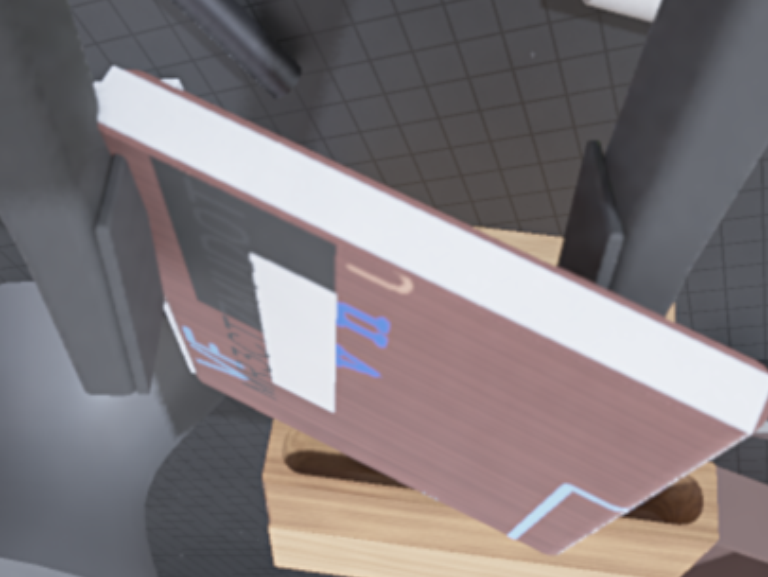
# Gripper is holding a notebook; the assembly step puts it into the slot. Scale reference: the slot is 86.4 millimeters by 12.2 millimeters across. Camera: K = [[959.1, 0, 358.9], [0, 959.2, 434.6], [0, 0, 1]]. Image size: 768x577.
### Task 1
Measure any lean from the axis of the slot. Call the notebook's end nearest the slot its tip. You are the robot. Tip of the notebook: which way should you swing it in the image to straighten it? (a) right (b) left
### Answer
a

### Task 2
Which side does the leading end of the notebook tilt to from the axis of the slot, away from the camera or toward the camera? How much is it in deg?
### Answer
away, 11°

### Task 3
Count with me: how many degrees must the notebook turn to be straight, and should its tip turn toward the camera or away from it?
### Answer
11 degrees, toward the camera.

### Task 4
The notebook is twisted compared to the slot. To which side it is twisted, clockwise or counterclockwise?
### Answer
Clockwise

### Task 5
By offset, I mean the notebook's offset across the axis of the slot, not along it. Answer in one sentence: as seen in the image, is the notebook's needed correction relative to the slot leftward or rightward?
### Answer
Its needed correction is rightward.

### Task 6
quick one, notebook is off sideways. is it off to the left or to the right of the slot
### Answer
to the left

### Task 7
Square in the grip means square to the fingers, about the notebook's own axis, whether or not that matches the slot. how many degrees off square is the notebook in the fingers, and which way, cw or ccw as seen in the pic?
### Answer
27° cw

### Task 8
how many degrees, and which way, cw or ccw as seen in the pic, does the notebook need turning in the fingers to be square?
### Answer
27° ccw
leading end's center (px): [380, 447]
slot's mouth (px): [491, 472]
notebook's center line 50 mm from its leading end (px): [397, 364]
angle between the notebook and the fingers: 21°
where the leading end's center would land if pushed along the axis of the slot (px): [379, 456]
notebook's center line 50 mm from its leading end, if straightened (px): [394, 308]
